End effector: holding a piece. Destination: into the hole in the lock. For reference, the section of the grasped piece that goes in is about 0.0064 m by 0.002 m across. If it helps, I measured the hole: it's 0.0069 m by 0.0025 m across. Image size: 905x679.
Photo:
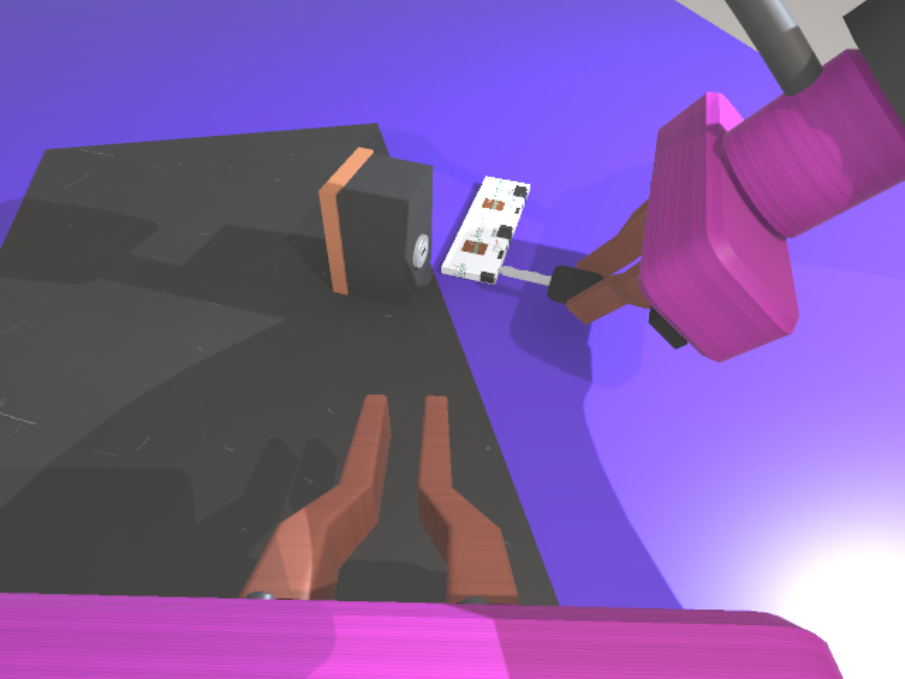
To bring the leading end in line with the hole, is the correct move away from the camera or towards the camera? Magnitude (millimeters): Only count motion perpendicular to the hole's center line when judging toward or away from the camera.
Unclear from this view: somewhere between 5.0 mm towards and 8.0 mm away. A closer look or another angle would help.
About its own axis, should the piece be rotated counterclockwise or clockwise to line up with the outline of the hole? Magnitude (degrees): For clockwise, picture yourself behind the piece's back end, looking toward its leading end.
Can't tell exactly from this view: somewhere between 22 degrees clockwise and 34 degrees counterclockwise. A closer look or another angle would help.
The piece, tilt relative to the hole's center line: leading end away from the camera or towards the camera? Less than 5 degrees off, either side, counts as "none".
none
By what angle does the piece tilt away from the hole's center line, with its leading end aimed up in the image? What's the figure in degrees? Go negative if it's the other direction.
0
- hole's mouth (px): [423, 251]
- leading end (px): [499, 269]
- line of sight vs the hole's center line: 75 degrees
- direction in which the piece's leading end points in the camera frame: [-0.95, -0.25, 0.18]
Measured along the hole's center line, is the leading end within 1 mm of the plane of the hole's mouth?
no
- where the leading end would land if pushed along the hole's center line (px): [423, 251]
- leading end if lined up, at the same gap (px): [499, 269]
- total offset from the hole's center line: 0.1 mm
